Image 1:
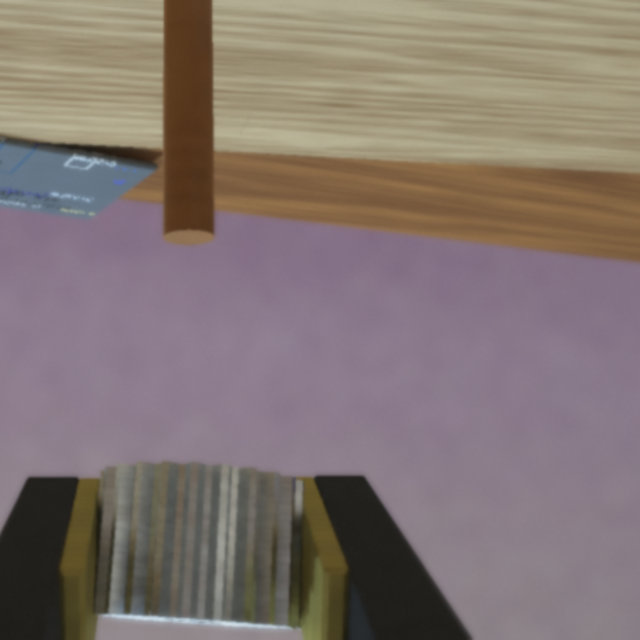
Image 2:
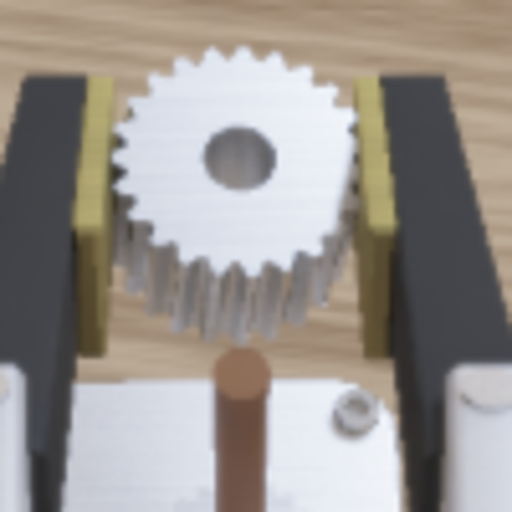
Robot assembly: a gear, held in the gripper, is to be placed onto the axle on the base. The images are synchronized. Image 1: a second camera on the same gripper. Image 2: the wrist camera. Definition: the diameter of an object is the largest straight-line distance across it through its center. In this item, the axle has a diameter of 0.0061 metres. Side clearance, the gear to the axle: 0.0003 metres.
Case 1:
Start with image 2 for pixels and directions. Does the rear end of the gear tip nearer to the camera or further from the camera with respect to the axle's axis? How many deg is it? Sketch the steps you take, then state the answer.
Leading end at [228, 233]
10 mm back along its center line: [235, 185]
If it were straight, that would be at [228, 178]
The difference has a component of 6.9 px nearer to the camera
At about 9.47 px/mm, that's 6.9 / 9.47 = 0.7 mm
Its rear end leans asin(0.7 / 10) = 4° that way, so its leading end points further from the camera
=> 4° nearer
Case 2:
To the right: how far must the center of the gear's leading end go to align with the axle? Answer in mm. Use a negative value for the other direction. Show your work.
Leading end at [228, 233], axle at [241, 373]
Gap along the axis ≈ 27.7 mm
Pushed straight on, it lands at [228, 367]
Its miss has a component of 13.7 px to the left
Scale that way ≈ 9.58 px/mm
Offset = 13.7 / 9.58 = 1.4 mm
=> 1.4
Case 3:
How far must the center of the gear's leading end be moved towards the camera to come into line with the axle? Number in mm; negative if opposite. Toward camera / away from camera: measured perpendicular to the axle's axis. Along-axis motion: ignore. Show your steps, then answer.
Image 2: leading end at [228, 233], axle at [241, 373]
Image 1: leading end at [202, 478], axle at [188, 237]
Let g be the gap along the axis, d the offset away from image 2's camera, and s the offset to the right in image 2
s ≈ -1.4 mm
In image 2 it looks 13.0 mm out along the axis: 0.44 g + 0.9 d + 0.01 s = 13.0
In image 1 it looks 26.7 mm out along the axis: 0.96 g + 0.29 d - 0.01 s = 26.7
Solving: g = 27.5 mm, d = 1.0 mm
=> 1.0
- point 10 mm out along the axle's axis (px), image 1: [189, 321]
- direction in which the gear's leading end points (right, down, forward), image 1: [0.07, -0.95, 0.31]
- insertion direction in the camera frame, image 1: [0.00, -0.97, 0.23]
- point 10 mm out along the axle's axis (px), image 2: [242, 328]
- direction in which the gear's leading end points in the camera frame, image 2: [-0.04, 0.53, 0.85]
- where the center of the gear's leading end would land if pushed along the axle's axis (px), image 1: [200, 239]
